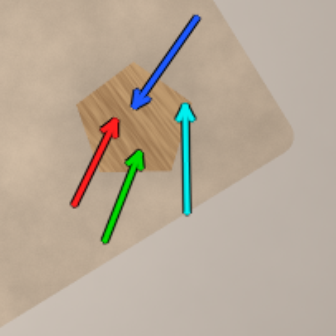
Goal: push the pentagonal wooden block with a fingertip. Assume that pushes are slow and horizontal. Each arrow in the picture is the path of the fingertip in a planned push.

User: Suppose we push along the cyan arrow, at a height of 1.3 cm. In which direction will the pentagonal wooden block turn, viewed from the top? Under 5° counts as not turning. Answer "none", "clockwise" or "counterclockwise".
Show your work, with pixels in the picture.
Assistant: The push goes from [187, 212] to [185, 106].
In the picture, it goes mostly up.
The center of mass is at [133, 123].
The push's line passes right of the center of mass.
Pushing up, right of the center of mass, turns it counterclockwise.
Answer: counterclockwise
